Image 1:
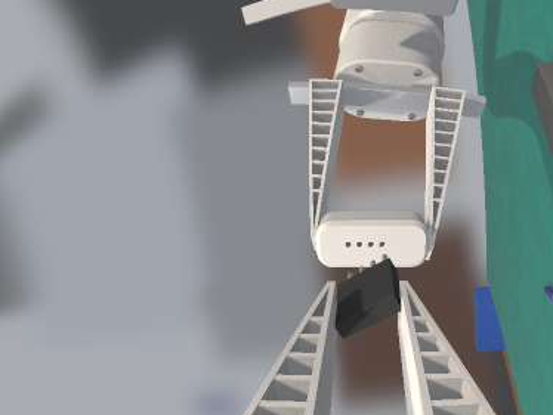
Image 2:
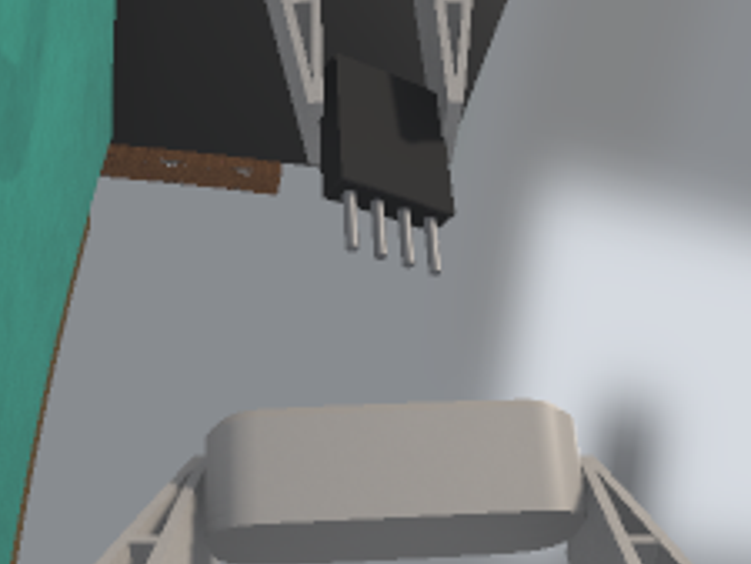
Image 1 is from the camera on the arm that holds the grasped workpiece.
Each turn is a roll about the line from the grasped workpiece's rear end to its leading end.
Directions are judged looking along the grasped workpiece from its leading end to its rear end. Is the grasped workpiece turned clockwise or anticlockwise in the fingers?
clockwise

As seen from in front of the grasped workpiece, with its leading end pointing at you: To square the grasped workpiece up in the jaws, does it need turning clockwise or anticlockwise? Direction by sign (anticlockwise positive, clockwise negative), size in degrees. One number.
30

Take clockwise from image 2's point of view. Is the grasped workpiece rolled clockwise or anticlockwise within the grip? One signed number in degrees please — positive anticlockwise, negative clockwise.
-30
